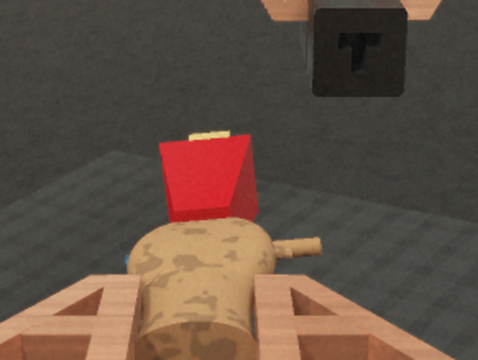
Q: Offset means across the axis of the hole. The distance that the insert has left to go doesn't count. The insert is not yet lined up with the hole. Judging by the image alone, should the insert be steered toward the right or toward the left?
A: Toward the right
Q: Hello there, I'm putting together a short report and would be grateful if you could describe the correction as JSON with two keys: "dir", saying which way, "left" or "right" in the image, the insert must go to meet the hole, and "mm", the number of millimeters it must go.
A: {"dir": "right", "mm": 21.9}
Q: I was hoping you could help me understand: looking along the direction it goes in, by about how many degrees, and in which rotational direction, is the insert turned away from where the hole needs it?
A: 6° counterclockwise
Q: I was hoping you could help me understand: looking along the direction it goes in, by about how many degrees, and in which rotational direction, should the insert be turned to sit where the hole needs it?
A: 6° clockwise
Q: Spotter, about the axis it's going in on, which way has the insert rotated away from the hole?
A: Counterclockwise
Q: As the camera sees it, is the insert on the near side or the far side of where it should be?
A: the far side
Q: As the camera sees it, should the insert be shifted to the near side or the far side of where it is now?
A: the near side
